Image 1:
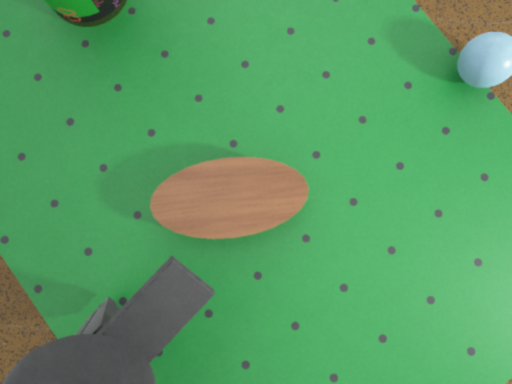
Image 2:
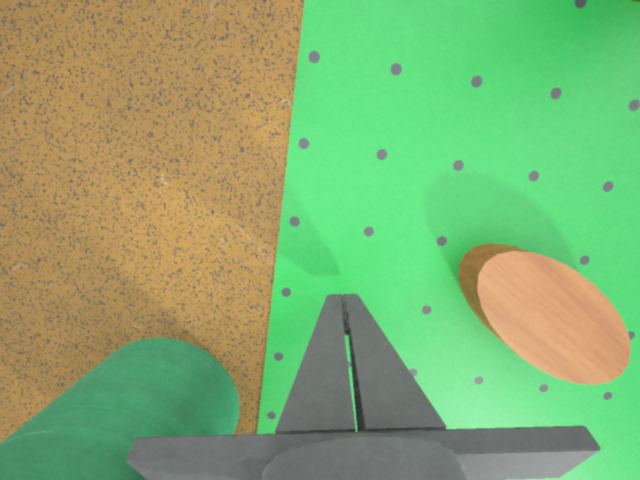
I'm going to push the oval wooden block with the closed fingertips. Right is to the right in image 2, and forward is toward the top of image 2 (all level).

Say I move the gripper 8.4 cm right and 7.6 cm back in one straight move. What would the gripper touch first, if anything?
Nothing

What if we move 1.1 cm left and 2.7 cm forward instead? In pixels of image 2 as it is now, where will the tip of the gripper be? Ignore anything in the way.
[319, 242]
